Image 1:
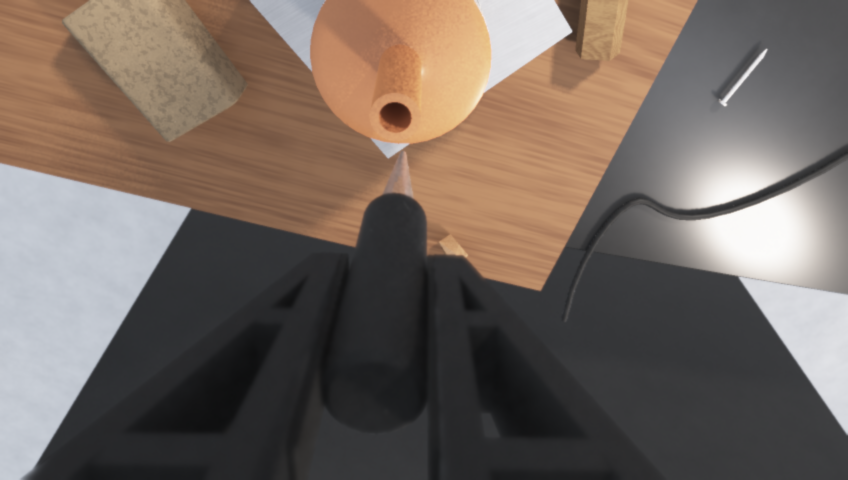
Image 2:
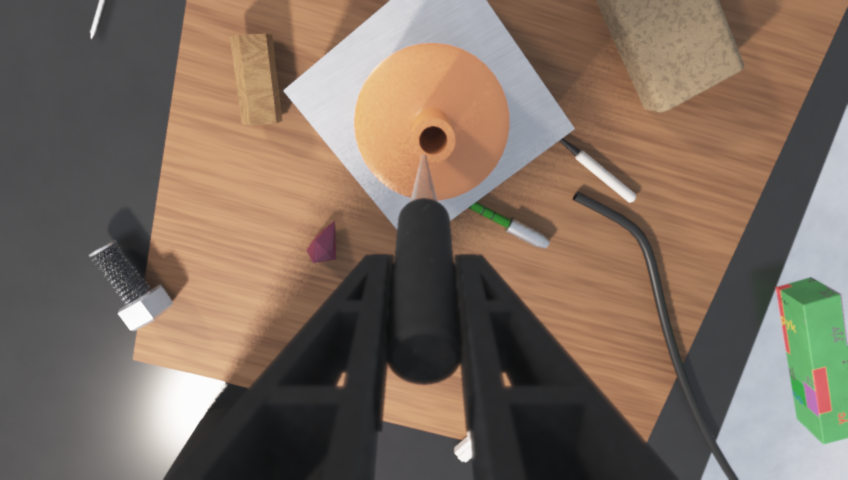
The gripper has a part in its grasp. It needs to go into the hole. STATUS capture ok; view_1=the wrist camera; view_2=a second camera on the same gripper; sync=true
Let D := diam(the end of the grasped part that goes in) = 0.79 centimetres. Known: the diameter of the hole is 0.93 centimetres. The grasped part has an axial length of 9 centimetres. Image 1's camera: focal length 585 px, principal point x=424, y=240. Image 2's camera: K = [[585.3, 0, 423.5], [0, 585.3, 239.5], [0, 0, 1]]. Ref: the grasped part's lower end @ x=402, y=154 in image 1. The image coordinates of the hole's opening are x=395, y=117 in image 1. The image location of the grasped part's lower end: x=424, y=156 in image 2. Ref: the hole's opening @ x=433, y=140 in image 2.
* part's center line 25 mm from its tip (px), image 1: x=398, y=188
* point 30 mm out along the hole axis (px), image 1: x=390, y=169
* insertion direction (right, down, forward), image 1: [0.00, -0.58, 0.81]
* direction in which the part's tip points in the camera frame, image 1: [0.00, -0.42, 0.91]
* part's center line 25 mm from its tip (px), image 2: x=424, y=190
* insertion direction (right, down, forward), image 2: [0.00, -0.29, 0.96]
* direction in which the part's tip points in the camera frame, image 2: [0.00, -0.47, 0.89]
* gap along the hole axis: 24.6 mm
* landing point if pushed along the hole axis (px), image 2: x=424, y=144
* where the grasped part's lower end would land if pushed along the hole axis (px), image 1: x=405, y=113

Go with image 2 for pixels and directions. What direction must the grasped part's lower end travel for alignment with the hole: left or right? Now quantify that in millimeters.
2.9 mm right

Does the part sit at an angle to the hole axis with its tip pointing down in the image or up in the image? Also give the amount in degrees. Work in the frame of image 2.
11° up

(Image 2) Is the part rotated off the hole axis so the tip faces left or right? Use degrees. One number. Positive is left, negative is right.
0

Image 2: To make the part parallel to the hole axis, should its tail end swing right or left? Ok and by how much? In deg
0°

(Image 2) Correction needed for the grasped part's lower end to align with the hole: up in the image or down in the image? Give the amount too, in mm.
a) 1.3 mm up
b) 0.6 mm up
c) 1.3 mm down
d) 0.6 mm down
a

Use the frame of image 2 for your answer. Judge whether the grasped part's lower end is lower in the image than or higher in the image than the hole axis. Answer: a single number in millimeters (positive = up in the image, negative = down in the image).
-1.3

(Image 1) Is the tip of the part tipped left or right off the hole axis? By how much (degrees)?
1° right
